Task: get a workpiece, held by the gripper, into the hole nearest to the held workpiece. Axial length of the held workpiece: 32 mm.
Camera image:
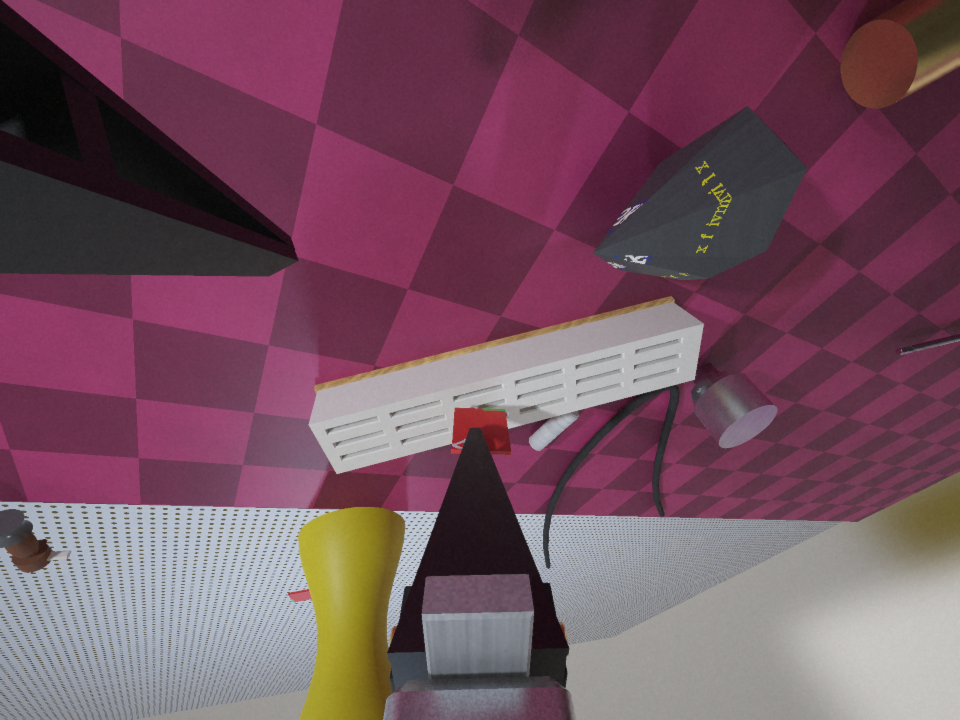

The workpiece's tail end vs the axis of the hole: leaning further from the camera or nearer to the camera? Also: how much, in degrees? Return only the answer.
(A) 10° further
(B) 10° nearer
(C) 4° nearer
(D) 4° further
B
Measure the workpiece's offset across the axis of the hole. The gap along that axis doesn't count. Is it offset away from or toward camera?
Away
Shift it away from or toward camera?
Toward
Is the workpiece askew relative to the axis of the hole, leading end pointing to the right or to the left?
Right
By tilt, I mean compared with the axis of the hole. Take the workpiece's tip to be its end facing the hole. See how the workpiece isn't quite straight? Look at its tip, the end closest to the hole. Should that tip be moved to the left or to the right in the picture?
Left
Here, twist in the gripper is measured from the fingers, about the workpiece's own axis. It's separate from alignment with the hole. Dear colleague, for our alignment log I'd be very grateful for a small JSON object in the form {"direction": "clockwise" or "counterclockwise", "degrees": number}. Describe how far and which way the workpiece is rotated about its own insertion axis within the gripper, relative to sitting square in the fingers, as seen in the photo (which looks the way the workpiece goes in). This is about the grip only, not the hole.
{"direction": "clockwise", "degrees": 3}
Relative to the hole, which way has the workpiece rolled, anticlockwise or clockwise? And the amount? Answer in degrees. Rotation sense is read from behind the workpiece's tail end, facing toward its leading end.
Clockwise, 14°
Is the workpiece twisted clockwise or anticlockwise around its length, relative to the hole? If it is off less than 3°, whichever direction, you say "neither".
Clockwise
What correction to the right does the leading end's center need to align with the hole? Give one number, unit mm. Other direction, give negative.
1.7
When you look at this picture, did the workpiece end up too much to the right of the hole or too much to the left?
left
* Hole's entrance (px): (478, 393)
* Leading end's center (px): (479, 410)
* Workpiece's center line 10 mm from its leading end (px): (480, 421)
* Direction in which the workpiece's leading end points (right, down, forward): [-0.02, -0.42, 0.91]
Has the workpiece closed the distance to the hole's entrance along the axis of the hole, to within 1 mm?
No
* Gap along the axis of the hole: 9.0 mm
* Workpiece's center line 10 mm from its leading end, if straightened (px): (483, 424)
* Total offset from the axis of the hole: 3.3 mm
